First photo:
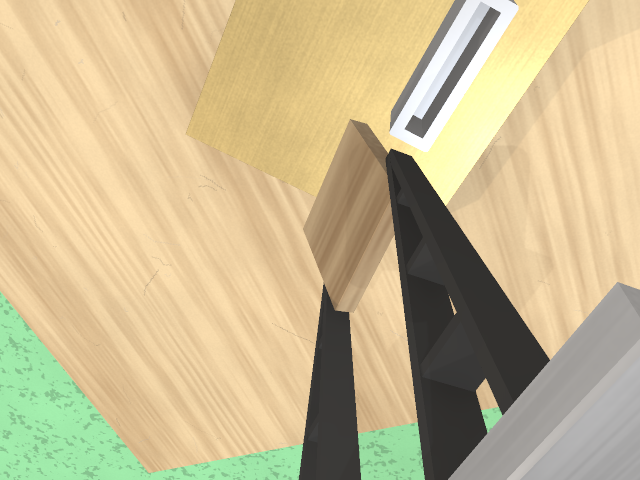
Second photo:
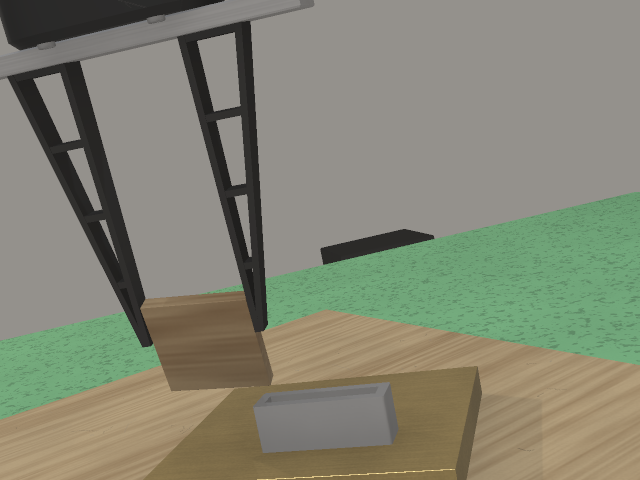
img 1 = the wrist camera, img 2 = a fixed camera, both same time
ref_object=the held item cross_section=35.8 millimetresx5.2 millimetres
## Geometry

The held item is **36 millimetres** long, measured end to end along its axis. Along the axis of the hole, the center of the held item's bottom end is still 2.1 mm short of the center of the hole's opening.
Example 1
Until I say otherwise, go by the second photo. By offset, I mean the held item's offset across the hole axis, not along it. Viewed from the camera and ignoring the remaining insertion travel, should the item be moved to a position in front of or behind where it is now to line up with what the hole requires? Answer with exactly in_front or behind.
in_front

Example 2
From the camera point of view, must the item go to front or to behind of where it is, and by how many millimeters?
To front, 27.8 mm

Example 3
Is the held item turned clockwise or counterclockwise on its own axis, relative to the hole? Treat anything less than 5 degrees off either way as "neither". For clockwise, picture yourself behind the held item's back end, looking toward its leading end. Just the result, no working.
neither

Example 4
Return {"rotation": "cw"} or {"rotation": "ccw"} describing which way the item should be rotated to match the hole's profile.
{"rotation": "cw"}

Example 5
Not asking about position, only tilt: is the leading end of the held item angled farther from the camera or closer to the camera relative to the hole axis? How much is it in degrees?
farther, 21 degrees

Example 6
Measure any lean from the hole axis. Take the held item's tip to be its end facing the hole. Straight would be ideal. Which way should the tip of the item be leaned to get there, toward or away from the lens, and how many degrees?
Toward the lens, 21°

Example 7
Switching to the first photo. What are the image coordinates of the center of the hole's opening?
[449, 74]

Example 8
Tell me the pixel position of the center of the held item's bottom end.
[333, 178]

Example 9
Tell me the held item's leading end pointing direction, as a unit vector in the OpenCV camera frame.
[-0.26, -0.58, 0.78]

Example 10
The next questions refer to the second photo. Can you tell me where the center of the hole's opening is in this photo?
[321, 394]

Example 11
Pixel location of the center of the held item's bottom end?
[222, 383]

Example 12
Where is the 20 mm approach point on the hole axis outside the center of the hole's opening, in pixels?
[308, 333]

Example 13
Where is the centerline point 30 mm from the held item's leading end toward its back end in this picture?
[199, 313]

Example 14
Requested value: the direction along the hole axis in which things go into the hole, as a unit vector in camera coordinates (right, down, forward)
[0.19, 0.97, 0.14]

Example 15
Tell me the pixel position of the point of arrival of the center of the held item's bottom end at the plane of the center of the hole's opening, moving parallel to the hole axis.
[223, 389]

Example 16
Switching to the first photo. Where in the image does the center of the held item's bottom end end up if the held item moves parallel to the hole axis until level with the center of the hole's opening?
[334, 174]

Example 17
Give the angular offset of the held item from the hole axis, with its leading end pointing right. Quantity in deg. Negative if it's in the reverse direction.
-21

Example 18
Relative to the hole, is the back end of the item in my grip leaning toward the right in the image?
Yes

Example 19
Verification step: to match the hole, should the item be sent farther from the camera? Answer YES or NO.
NO
